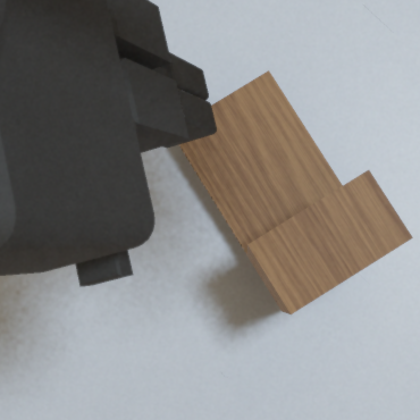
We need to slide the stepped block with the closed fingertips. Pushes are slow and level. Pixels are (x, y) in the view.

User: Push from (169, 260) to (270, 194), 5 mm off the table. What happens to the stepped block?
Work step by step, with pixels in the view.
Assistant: In the view, it goes mostly right.
The center of mass is at (299, 220). Projected to the push's height, it's at (296, 225).
The push's line passes above the center of mass.
Pushing right, above the center of mass, turns it clockwise.
Answer: It slides, and turns clockwise by about 35° (seen from above).
